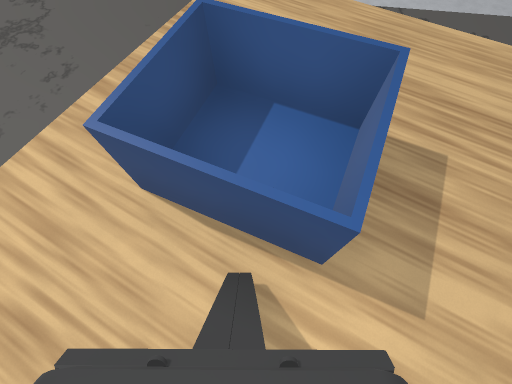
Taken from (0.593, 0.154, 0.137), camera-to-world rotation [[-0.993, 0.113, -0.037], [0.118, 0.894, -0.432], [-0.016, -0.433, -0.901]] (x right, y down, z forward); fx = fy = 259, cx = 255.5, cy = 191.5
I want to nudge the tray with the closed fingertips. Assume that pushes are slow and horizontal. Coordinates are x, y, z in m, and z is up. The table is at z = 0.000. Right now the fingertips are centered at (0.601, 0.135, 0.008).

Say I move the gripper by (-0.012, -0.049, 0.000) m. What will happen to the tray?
It slides along with almost no turn.
